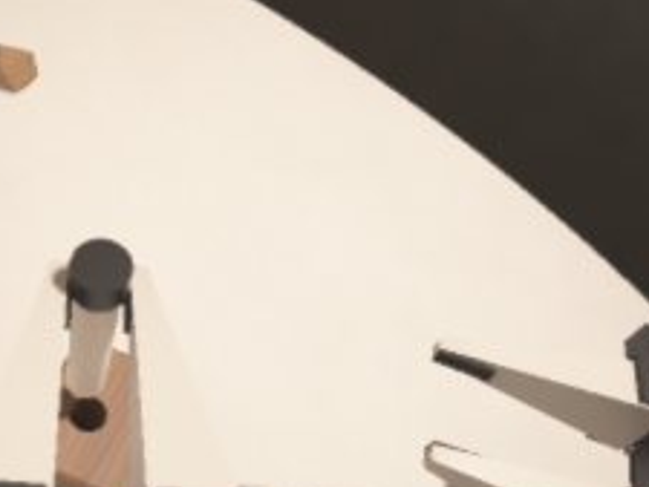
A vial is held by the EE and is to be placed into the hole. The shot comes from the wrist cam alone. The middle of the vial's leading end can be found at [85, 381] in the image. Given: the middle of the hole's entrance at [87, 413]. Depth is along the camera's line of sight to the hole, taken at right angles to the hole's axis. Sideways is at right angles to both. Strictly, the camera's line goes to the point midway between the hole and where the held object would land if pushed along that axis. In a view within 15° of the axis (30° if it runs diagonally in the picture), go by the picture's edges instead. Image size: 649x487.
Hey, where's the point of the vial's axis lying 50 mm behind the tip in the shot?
[96, 306]
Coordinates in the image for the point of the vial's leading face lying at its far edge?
[91, 366]
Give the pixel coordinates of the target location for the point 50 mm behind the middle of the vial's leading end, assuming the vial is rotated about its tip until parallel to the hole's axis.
[111, 307]
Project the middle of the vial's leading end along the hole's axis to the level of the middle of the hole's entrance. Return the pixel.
[78, 400]
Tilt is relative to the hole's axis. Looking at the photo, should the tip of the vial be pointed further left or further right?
It should be pointed further left.
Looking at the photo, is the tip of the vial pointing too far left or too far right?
It's pointing too far right.
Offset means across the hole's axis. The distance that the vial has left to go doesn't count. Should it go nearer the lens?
Yes
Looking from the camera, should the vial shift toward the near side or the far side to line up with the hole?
Near side
